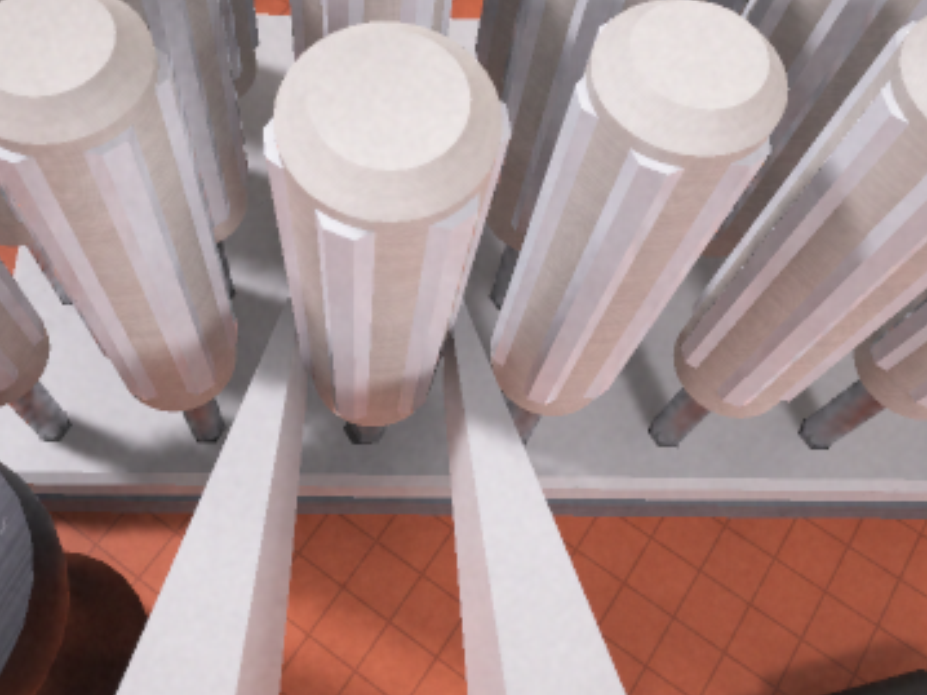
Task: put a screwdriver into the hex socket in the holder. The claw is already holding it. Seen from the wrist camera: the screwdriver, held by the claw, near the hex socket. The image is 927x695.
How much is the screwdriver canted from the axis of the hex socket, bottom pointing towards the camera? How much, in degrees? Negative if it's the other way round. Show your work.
If it were straight, the screwdriver would be seen about 19° from end-on
It's seen about 13° from end-on
Its top leans 19 - 13 = 6° closer to the camera, so its bottom points farther from the camera
So: -6

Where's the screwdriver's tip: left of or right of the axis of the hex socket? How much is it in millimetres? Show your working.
Bottom at (369, 429), hex socket at (361, 428)
Gap along the axis ≈ 0.4 mm
Pushed straight in, it lands at (369, 430)
Its miss has a component of 7.6 px right
Scale that way ≈ 5.03 px/mm
Offset = 7.6 / 5.03 = 1.5 mm
So: 1.5 mm right
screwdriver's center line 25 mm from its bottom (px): (371, 397)
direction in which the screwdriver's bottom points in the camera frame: [-0.02, 0.33, 0.94]
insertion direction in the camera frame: [-0.03, 0.42, 0.91]
